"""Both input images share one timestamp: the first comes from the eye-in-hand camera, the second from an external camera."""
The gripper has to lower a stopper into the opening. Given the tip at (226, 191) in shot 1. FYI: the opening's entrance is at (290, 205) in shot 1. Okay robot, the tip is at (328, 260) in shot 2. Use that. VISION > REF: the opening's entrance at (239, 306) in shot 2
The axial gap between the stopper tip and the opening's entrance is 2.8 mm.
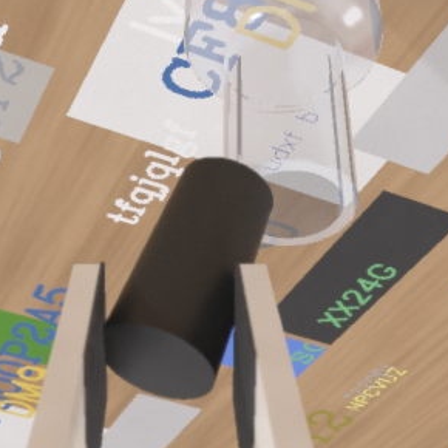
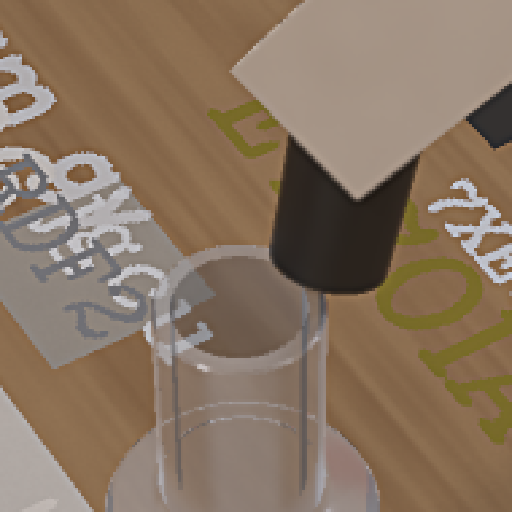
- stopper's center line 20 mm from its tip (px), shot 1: (185, 290)

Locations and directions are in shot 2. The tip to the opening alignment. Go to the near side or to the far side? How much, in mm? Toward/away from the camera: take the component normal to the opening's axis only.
5.1 mm to the near side

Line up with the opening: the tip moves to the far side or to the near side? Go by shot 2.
near side

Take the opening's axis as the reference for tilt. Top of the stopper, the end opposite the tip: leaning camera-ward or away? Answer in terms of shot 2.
Away
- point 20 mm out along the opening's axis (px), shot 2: (237, 192)
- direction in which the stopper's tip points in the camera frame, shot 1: [0.33, -0.71, 0.62]
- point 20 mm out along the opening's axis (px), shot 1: (295, 308)
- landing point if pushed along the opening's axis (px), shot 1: (226, 178)

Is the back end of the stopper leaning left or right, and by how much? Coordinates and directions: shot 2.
Right, 10°

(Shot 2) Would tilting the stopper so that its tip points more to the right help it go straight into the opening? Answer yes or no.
yes
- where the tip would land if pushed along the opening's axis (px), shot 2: (328, 276)

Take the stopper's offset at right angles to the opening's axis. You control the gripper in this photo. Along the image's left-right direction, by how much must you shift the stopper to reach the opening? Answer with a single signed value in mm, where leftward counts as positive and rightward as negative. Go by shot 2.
+11.1 mm
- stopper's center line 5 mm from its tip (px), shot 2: (336, 226)

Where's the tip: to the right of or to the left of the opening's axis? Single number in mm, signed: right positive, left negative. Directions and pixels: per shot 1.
-9.9

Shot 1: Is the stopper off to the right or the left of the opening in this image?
The left
